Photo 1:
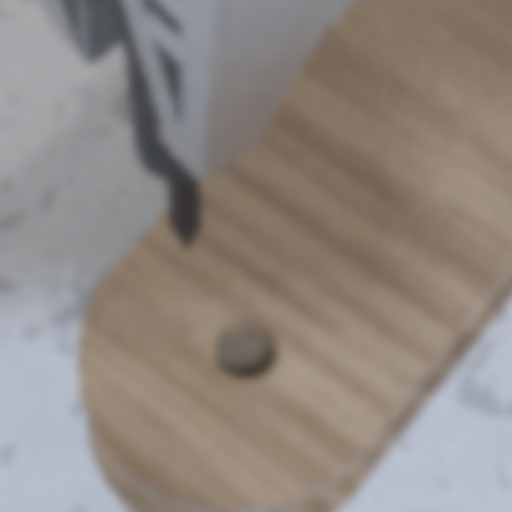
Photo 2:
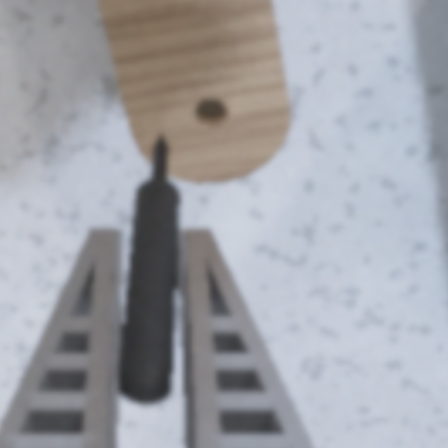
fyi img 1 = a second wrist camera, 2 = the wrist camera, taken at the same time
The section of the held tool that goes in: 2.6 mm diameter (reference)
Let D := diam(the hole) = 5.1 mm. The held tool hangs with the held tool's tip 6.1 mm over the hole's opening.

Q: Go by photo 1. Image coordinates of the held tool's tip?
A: [187, 247]
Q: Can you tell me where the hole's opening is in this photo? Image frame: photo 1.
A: [245, 348]
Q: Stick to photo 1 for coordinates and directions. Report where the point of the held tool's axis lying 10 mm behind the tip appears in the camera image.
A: [183, 182]
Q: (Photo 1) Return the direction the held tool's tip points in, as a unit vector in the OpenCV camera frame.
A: [0.02, 0.48, 0.87]
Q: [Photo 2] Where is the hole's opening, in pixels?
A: [210, 113]
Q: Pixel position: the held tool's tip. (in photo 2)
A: [162, 133]
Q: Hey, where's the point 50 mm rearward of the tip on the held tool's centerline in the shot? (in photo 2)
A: [145, 378]
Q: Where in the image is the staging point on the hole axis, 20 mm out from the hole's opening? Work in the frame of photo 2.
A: [216, 192]
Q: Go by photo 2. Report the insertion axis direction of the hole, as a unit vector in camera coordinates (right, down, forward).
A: [0.00, -0.48, 0.88]
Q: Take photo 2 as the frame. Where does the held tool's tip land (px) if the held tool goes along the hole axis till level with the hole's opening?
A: [161, 111]
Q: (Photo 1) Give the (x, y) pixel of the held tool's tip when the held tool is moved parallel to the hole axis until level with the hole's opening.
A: [188, 280]
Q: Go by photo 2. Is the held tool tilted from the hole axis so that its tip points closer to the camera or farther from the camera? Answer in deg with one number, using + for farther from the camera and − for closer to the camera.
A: 1
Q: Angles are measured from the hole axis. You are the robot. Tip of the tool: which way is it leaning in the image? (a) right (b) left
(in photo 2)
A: a
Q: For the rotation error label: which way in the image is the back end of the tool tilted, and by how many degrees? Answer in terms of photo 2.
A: Left, 3°
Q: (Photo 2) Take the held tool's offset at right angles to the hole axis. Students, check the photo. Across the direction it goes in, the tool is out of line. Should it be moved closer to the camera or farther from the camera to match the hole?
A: Farther
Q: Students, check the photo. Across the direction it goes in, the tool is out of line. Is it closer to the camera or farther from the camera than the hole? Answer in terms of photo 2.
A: Closer
